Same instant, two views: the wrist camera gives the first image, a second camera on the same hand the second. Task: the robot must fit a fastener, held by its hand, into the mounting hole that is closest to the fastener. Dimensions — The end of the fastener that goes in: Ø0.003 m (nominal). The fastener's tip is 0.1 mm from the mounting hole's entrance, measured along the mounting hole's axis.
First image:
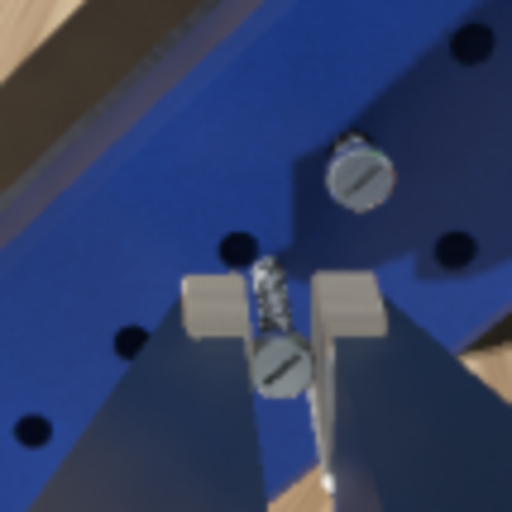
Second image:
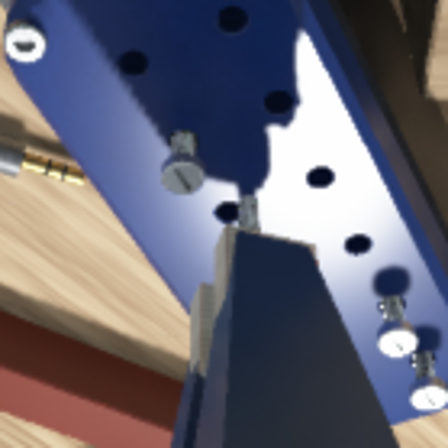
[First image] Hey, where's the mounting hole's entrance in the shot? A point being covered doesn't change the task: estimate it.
(240, 251)
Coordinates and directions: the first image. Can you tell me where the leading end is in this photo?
(268, 271)
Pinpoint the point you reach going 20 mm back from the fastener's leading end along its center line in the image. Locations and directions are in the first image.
(281, 364)
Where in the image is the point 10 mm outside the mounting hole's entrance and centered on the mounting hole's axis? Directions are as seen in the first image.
(244, 293)
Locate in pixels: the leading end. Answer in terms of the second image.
(248, 202)
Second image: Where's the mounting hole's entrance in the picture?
(228, 212)
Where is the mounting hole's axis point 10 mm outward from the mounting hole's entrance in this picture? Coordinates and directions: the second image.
(229, 261)
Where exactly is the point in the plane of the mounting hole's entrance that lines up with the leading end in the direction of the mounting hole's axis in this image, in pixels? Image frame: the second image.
(248, 202)
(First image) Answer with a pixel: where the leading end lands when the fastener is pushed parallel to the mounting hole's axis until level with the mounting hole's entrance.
(268, 271)
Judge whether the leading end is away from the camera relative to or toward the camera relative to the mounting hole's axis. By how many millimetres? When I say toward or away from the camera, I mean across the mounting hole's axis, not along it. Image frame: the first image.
away, 2.4 mm
